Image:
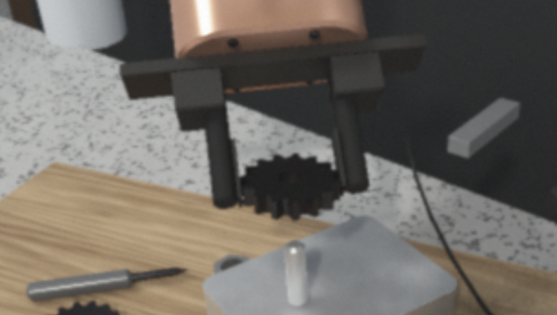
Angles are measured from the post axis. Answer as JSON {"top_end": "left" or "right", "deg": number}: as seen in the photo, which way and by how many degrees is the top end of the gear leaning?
{"top_end": "right", "deg": 2.5}
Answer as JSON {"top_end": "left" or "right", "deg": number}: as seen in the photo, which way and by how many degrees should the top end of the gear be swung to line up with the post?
{"top_end": "left", "deg": 2.5}
